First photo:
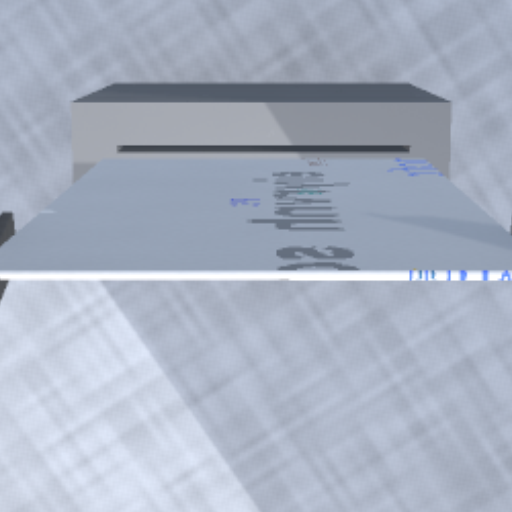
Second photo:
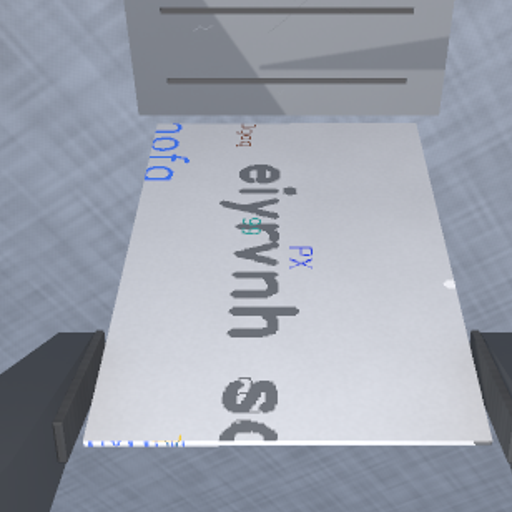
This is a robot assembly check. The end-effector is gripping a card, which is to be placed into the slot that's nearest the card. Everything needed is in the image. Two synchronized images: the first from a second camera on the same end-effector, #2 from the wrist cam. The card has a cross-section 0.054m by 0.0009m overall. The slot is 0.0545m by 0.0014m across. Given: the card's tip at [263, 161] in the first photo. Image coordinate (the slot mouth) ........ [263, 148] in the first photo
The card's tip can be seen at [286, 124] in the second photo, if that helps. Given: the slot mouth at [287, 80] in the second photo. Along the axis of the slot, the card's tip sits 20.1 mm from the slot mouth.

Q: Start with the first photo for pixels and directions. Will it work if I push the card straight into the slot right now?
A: Yes. It's lined up and straight, so push it straight in.
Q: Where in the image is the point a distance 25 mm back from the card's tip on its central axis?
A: [263, 182]
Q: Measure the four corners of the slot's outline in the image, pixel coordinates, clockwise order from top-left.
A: [122, 145], [405, 145], [404, 152], [122, 152]
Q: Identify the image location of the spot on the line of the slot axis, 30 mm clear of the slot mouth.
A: [263, 170]
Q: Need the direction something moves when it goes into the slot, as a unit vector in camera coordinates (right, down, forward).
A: [0.00, -0.16, 0.99]
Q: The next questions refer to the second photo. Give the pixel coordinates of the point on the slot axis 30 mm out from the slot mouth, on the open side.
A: [286, 148]
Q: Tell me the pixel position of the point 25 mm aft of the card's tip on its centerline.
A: [287, 190]
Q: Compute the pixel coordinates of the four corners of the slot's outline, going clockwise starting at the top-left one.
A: [171, 77], [402, 77], [402, 83], [171, 83]
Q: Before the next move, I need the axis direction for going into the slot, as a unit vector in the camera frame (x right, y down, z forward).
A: [0.00, -0.67, 0.74]
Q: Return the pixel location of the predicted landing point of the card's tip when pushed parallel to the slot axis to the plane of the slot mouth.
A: [287, 81]
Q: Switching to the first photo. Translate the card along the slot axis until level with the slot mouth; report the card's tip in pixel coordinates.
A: [263, 147]
